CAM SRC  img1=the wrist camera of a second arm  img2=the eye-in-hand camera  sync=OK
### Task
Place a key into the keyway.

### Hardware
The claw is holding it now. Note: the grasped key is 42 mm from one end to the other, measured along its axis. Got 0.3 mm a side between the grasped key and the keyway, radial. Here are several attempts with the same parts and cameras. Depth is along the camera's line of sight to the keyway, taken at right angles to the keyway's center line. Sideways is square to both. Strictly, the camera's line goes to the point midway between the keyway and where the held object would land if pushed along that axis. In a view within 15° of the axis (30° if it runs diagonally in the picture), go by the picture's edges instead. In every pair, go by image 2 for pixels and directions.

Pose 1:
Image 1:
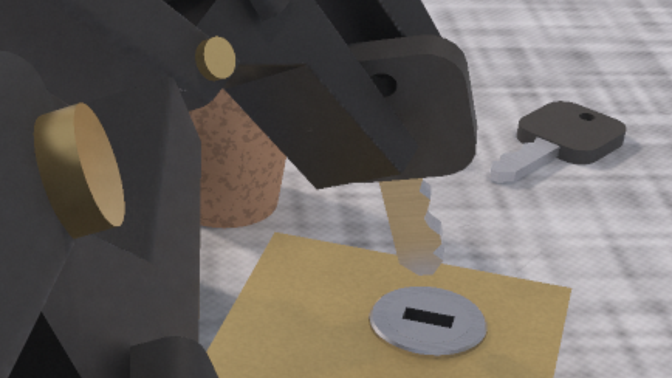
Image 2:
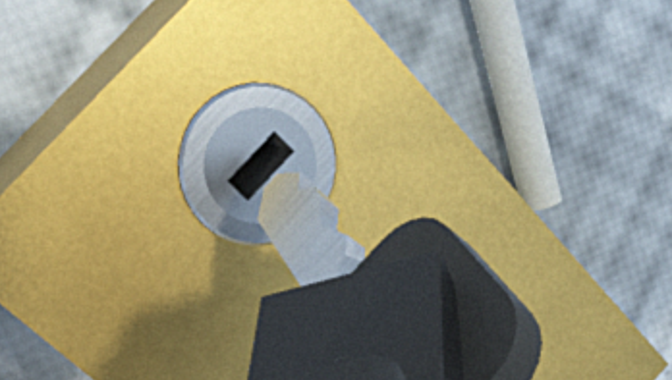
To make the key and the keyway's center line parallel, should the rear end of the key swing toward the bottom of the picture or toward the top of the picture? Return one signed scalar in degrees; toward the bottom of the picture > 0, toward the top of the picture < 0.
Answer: -18
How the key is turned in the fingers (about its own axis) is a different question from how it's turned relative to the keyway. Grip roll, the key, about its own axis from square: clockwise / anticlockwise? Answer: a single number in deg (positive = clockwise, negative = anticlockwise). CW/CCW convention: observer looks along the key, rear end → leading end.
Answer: -21
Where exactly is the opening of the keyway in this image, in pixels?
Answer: (261, 165)
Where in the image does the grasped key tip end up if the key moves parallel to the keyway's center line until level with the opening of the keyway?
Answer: (256, 177)
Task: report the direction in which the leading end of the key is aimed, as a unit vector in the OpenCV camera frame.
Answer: [-0.41, -0.54, 0.74]

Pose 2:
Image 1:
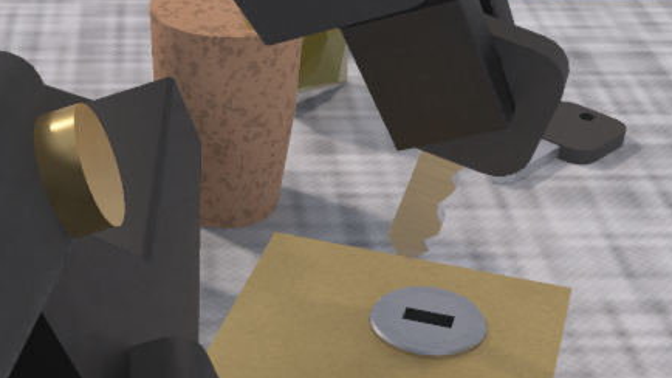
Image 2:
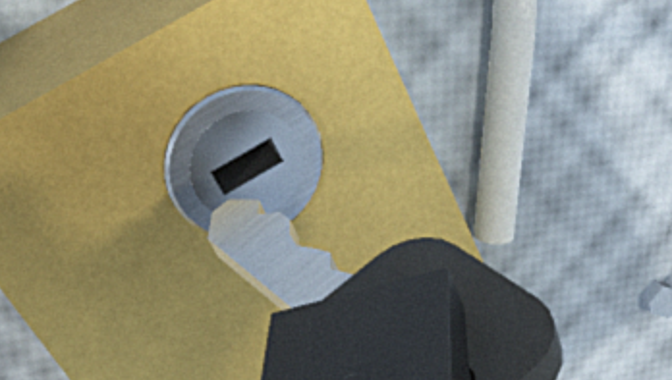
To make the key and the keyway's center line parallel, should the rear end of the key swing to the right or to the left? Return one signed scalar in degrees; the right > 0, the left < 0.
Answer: -17
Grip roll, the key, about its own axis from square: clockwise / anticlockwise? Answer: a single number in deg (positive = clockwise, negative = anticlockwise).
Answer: 1
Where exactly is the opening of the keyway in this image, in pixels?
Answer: (247, 166)
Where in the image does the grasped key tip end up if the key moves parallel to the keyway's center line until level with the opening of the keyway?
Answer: (203, 179)
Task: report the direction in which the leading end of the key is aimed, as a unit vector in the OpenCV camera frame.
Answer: [-0.60, -0.44, 0.66]

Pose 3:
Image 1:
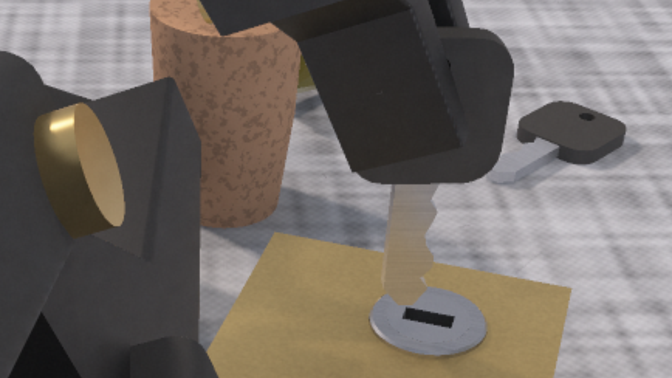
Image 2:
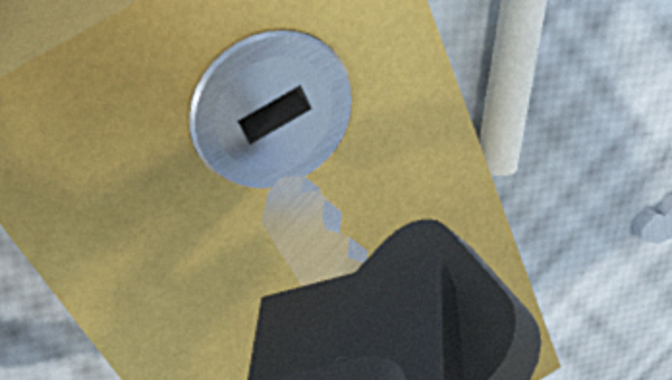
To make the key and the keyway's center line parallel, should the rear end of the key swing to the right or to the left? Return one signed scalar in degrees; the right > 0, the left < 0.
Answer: 0
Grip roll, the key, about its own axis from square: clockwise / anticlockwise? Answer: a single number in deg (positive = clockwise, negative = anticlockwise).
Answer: -21
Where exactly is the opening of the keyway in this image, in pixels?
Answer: (275, 114)
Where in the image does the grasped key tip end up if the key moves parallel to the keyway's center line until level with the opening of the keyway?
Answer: (265, 166)
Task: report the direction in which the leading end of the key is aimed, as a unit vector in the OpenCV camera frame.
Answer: [-0.39, -0.53, 0.75]

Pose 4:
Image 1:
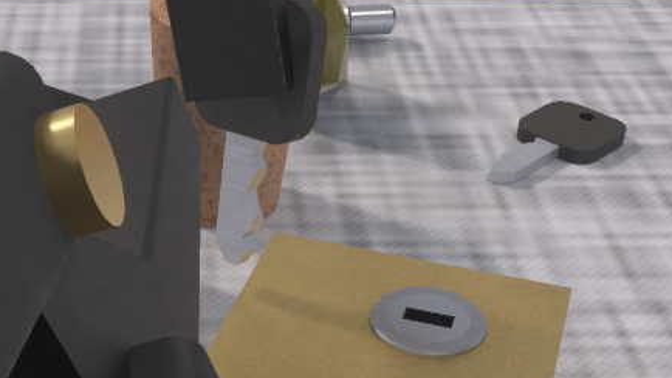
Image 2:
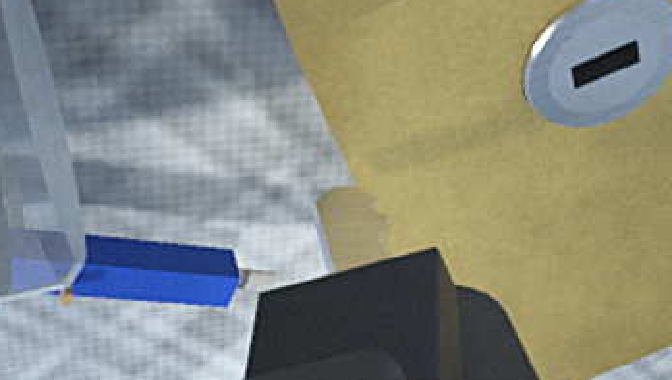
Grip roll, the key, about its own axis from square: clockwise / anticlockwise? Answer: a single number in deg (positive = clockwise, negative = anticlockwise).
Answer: 23
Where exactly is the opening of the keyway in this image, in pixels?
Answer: (605, 64)
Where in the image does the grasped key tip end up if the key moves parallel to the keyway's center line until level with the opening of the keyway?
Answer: (335, 176)
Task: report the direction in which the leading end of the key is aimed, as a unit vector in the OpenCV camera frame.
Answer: [-0.20, -0.56, 0.80]
